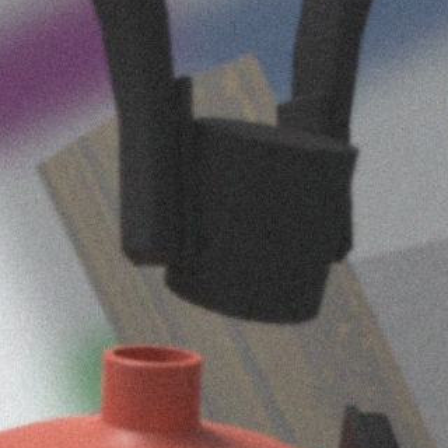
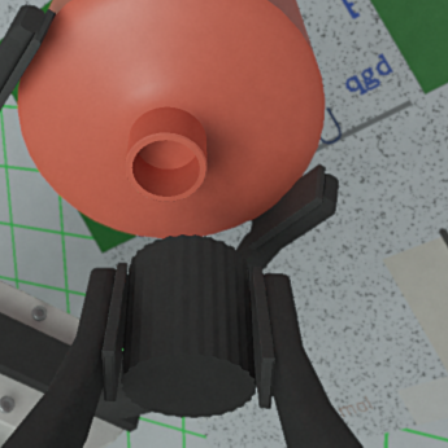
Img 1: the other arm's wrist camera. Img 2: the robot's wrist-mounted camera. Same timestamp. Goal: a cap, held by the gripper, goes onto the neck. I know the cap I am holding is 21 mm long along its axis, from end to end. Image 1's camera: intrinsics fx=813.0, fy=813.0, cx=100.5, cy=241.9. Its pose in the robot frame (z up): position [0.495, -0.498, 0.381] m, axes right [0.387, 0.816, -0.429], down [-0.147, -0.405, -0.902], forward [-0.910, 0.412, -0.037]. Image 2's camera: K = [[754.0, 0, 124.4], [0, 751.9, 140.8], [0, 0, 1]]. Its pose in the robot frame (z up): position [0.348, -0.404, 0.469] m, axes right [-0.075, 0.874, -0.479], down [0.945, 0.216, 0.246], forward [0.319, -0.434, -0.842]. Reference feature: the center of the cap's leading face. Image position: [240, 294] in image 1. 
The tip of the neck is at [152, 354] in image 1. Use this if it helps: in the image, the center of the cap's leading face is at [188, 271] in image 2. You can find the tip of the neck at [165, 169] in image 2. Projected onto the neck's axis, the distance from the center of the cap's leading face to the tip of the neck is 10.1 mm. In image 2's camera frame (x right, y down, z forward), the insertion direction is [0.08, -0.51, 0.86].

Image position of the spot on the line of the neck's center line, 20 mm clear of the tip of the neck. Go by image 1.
[159, 211]

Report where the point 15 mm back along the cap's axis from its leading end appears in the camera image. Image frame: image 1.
[265, 179]

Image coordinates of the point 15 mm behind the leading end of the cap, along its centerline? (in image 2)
[188, 352]

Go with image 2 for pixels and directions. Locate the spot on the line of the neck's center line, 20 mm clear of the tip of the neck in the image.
[161, 243]

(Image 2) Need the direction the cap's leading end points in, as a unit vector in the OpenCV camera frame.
[0.06, -0.70, 0.71]

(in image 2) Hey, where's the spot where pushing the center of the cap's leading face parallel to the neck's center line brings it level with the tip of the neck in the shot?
[188, 233]

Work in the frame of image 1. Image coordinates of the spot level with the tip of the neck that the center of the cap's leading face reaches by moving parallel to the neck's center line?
[236, 373]

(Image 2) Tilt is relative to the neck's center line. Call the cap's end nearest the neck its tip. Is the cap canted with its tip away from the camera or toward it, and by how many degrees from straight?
Tip toward the camera, 14°

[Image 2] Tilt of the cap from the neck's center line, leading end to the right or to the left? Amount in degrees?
1° left

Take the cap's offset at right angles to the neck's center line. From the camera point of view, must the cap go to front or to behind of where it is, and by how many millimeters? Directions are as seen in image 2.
To front, 13.5 mm
